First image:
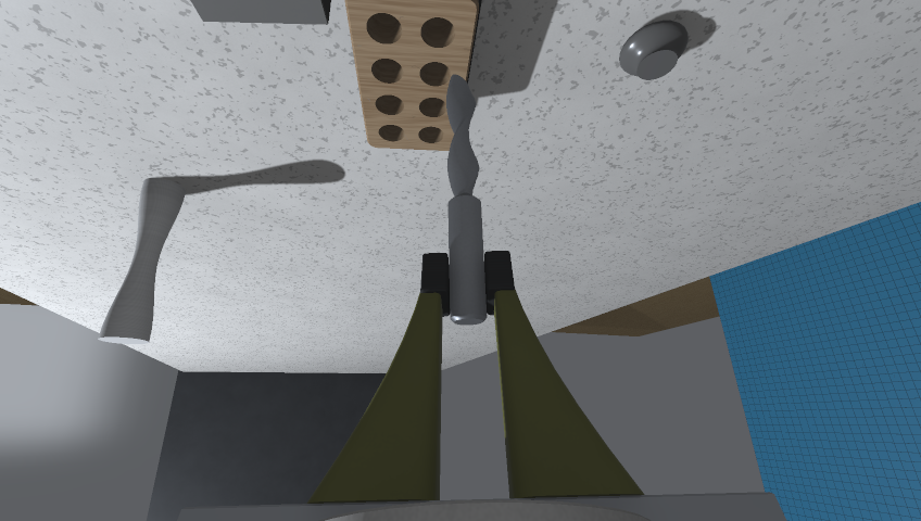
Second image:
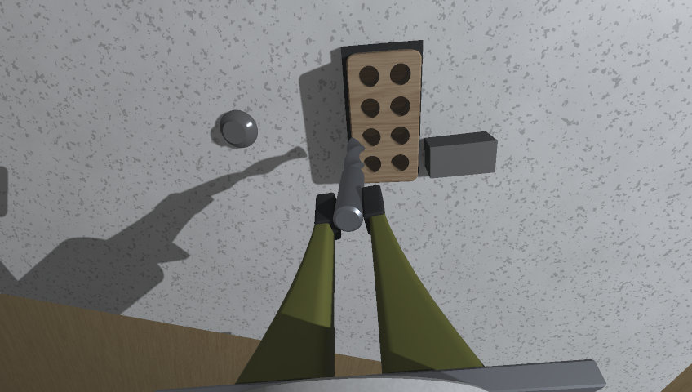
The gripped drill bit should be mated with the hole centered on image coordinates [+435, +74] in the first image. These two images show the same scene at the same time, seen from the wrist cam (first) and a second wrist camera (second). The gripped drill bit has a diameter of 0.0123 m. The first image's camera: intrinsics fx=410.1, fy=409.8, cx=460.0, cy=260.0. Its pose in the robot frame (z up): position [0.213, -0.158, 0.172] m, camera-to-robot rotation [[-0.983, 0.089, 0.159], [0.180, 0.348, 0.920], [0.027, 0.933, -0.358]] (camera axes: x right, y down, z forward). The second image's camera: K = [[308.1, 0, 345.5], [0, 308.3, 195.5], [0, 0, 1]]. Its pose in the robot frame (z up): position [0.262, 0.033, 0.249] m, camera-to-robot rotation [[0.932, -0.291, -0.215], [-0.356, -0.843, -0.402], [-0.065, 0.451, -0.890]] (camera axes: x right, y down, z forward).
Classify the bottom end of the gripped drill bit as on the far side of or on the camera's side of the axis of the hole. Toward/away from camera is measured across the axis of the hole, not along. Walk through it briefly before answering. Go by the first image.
The first image: leading end at [460, 84], hole at [435, 74]
The second image: leading end at [356, 144], hole at [371, 137]
Let g be the gap along the axis, d the offset away from the first image's camera, and s the offset to the right in the first image
s ≈ 10.6 mm
In the first image it looks 3.5 mm out along the axis: 0.7 g + 0.71 d - 0.03 s = 3.5
In the second image it looks 4.4 mm out along the axis: 0.28 g - 0.96 d + 0.1 s = 4.4
Solving: g = 6.9 mm, d = -1.5 mm
Final answer: camera's side
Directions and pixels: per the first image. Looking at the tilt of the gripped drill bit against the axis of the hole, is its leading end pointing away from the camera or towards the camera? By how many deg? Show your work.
If it were straight, the gripped drill bit would be seen about 46° from end-on
It's seen about 46° from end-on
Its tail end leans 46 - 46 = 0°
Final answer: 0°
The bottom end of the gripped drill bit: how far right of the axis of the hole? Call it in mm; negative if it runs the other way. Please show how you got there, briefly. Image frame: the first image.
Leading end at [460, 84], hole at [435, 74]
Gap along the axis ≈ 6.9 mm
Pushed straight in, it lands at [460, 71]
Its miss has a component of 24.8 px right
Scale that way ≈ 2.35 px/mm
Offset = 24.8 / 2.35 = 10.6 mm
Final answer: 10.6
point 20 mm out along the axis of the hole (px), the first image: [435, 112]
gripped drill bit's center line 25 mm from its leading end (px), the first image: [462, 133]
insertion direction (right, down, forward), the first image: [-0.03, -0.93, 0.36]
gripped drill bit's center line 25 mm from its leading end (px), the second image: [355, 156]
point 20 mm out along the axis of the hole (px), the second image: [371, 146]
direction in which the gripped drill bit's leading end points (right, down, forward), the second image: [0.06, -0.45, 0.89]
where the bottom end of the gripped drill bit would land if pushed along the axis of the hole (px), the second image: [356, 141]
